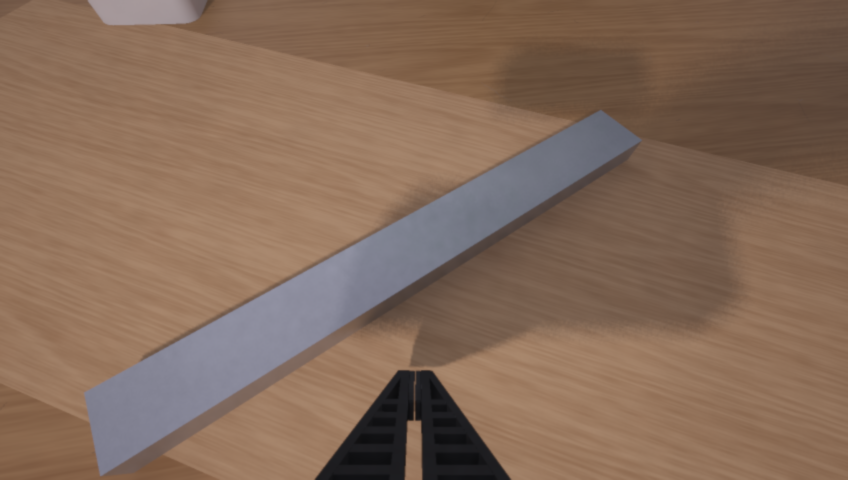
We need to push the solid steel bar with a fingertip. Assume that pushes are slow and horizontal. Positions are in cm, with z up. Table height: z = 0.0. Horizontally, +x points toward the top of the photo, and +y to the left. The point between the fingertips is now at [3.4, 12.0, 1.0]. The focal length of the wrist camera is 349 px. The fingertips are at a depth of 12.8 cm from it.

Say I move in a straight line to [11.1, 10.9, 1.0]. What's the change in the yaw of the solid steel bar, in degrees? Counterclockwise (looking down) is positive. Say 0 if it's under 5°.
0

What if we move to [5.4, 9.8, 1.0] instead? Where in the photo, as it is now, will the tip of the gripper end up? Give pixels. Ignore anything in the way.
[471, 325]

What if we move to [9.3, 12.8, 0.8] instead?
[399, 240]

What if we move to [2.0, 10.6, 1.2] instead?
[455, 420]
